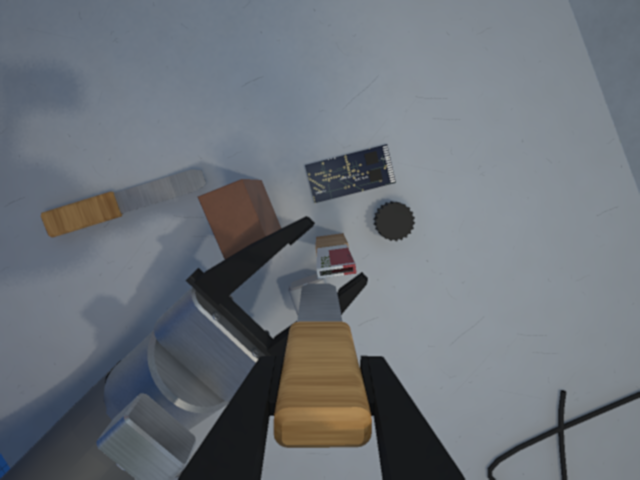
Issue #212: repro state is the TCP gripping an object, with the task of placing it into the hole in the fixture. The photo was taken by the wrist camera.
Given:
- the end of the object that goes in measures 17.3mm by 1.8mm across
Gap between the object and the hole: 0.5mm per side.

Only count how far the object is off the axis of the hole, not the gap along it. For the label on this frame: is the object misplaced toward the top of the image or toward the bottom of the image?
Bottom

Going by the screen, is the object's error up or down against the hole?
The error is down on the screen.

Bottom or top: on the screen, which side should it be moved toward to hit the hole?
top

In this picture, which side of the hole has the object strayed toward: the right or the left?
It has strayed toward the left.

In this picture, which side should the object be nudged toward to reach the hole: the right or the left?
It should be nudged toward the right.

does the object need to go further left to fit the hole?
no

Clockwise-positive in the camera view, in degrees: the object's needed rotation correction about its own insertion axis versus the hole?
-8°

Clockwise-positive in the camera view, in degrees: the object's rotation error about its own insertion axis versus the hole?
8°

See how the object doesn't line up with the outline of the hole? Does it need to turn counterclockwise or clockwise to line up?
counterclockwise
